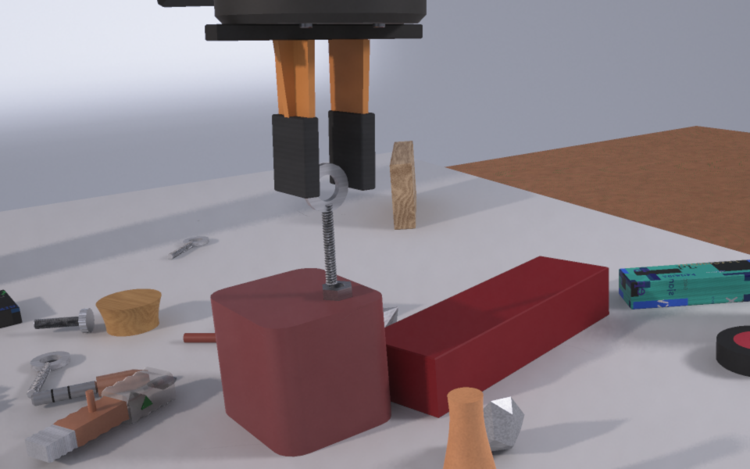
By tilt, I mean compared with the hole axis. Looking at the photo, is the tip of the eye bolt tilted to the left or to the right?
To the left.
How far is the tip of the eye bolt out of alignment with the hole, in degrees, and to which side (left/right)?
2 degrees, left
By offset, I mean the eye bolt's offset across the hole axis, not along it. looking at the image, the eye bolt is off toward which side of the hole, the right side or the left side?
the left side
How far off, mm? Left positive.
2.1 mm
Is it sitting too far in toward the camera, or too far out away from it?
Too far out away from it
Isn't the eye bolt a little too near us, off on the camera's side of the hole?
No
